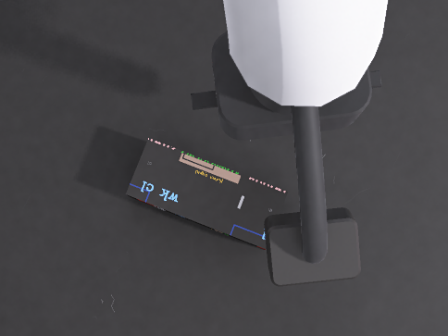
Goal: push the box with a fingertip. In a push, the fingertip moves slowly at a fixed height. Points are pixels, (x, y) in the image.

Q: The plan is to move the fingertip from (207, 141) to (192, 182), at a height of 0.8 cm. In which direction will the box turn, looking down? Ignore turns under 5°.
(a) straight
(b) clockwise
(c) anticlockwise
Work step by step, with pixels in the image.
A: In the image, it goes mostly down.
The center of mass is at (207, 194).
The push's line passes left of the center of mass.
Pushing down, left of the center of mass, turns it counterclockwise.
Answer: c
